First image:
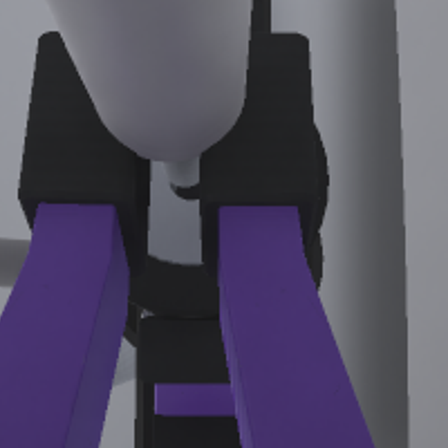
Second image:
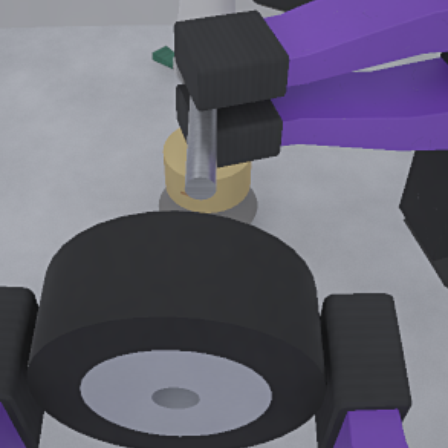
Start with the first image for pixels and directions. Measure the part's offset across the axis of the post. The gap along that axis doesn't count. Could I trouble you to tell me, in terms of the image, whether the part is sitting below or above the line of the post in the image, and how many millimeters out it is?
Above, 2.5 mm
